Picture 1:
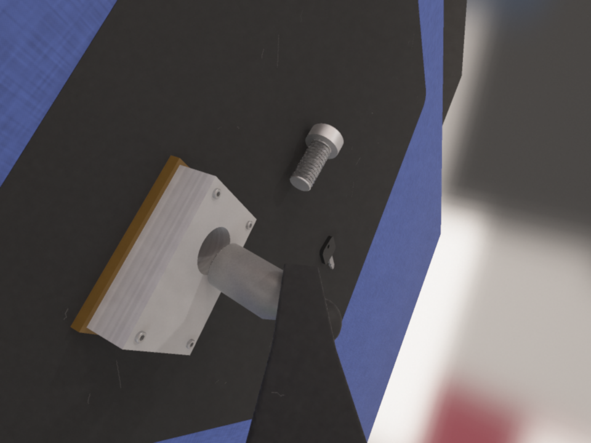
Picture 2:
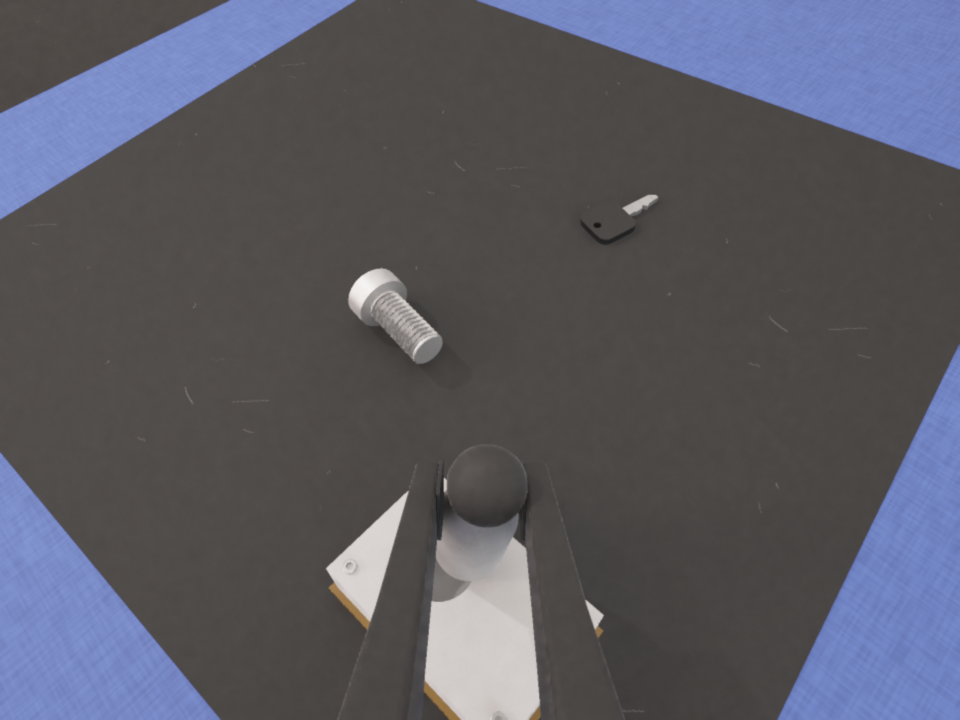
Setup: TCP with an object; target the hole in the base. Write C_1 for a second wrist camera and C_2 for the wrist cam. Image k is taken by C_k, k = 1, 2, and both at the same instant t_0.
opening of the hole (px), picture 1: (214, 251)
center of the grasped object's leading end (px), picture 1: (224, 264)
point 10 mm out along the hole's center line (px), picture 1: (232, 258)
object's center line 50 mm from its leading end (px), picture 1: (310, 317)
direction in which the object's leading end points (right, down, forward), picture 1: [-0.82, -0.41, 0.39]
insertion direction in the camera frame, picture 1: [-0.88, -0.30, 0.37]
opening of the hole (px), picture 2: (439, 564)
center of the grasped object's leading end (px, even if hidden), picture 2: (468, 545)
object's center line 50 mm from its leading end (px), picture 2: (485, 490)
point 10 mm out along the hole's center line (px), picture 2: (438, 553)
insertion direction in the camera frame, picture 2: [0.00, 0.61, 0.79]
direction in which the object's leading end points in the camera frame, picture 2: [-0.10, 0.54, 0.83]
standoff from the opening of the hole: 1.6 mm
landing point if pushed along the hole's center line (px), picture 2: (469, 546)
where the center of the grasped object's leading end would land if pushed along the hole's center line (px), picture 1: (221, 263)

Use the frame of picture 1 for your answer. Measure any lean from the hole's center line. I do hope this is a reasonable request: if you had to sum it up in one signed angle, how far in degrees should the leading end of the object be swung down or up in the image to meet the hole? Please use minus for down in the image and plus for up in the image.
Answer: -7°

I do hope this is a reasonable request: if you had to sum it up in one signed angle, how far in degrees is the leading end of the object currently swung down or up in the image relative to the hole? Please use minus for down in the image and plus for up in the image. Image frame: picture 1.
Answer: +7°

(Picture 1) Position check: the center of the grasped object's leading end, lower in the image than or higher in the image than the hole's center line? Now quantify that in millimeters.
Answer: lower, 3.9 mm

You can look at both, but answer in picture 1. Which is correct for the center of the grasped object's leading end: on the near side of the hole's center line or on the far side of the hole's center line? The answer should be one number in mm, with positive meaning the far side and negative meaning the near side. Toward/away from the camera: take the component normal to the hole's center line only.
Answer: 10.4

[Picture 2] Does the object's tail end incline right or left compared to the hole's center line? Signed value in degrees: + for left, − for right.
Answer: -5

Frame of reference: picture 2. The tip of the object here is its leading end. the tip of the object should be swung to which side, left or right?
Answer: right

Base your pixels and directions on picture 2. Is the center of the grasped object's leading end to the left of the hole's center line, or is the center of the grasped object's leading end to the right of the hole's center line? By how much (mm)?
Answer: right, 10.1 mm

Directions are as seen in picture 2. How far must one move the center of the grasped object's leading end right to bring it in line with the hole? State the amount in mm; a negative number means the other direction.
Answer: -10.1
